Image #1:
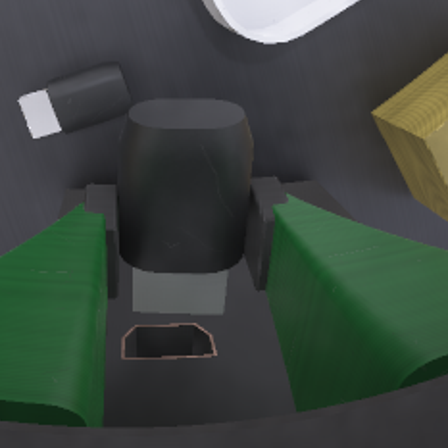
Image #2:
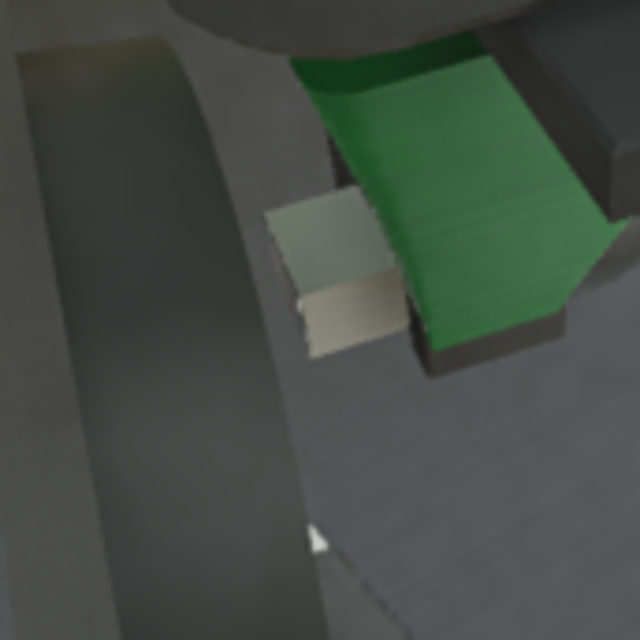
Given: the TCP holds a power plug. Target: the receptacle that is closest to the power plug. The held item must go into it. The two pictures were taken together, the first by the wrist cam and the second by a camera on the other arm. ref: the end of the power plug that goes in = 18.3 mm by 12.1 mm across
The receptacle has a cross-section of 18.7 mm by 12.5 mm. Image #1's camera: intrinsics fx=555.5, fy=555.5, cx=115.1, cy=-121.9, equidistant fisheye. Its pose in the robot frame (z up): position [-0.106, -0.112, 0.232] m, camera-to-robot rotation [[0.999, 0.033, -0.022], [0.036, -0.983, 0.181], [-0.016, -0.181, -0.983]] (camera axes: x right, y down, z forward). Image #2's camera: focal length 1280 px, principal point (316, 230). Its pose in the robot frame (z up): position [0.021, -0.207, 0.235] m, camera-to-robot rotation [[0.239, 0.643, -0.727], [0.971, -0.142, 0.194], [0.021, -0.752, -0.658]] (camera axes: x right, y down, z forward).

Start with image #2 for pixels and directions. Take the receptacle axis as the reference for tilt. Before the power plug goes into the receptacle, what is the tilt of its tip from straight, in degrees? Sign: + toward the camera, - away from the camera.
-5.9°
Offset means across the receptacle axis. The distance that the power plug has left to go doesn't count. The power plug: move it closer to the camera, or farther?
Farther
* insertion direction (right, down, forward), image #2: [-0.96, 0.16, -0.21]
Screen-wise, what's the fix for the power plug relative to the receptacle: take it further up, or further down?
Take it further up on the screen.
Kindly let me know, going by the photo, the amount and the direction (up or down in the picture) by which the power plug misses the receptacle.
Down, 1.4 mm
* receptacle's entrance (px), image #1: (167, 340)
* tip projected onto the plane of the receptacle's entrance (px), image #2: (186, 309)
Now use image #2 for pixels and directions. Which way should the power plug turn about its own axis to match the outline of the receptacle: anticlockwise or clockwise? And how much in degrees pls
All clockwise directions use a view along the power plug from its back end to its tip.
anticlockwise, 7.1 degrees
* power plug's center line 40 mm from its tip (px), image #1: (185, 137)
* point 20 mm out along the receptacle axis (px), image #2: (338, 271)
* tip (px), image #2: (287, 291)
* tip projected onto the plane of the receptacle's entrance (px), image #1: (176, 340)
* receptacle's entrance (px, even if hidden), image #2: (183, 298)
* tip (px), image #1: (179, 296)
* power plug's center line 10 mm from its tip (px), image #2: (363, 268)
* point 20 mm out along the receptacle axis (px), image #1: (171, 269)
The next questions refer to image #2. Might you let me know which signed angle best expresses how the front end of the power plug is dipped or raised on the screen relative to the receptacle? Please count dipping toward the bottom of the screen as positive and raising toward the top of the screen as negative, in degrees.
+7.2°
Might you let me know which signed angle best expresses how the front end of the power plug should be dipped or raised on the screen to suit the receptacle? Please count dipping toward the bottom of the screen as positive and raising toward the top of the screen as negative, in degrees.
-7.2°
